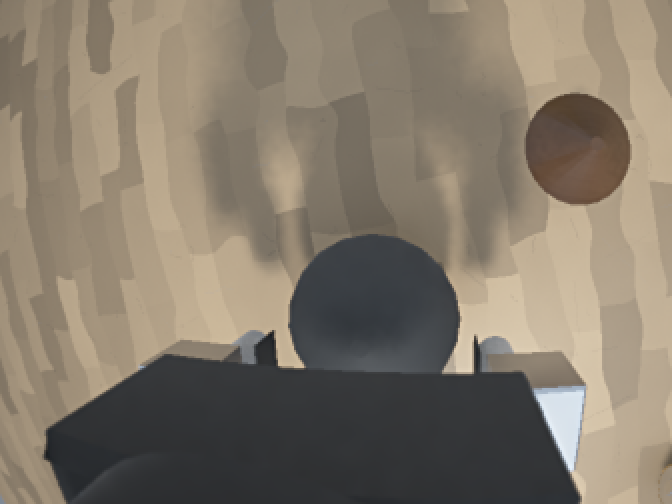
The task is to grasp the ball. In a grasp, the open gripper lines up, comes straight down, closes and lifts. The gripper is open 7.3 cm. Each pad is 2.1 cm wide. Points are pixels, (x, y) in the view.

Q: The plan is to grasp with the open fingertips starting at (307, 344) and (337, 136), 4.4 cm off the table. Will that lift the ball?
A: No.
